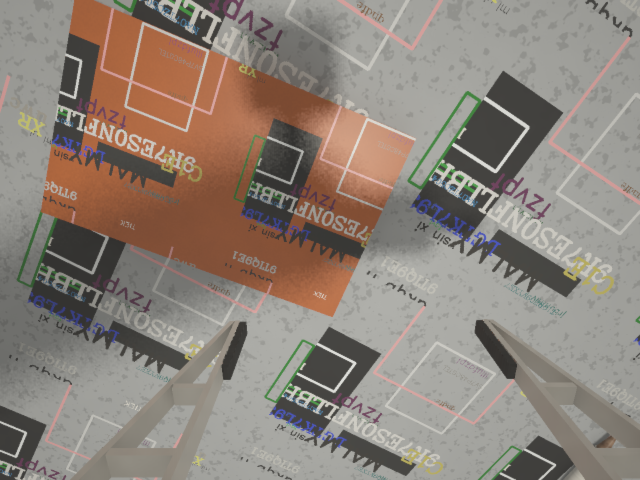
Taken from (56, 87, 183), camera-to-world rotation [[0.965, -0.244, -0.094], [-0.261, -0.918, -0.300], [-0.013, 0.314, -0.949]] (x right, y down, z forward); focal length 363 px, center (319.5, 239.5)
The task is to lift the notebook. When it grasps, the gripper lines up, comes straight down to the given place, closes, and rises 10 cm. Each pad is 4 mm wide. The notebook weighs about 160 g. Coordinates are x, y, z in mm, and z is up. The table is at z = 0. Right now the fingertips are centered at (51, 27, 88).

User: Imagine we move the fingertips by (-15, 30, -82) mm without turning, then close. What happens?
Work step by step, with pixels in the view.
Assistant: Open fingertips: (232, 192) and (369, 191)
Their height above the table: 6 mm
Way in: a finger hits the notebook at (374, 189).
Answer: A finger hits the notebook on the way in.

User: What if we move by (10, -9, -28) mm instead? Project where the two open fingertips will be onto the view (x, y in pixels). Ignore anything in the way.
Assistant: (296, 302) and (476, 300)

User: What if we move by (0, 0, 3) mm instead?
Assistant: (245, 332) and (478, 331)

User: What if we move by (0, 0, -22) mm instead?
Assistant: (259, 293) and (450, 292)
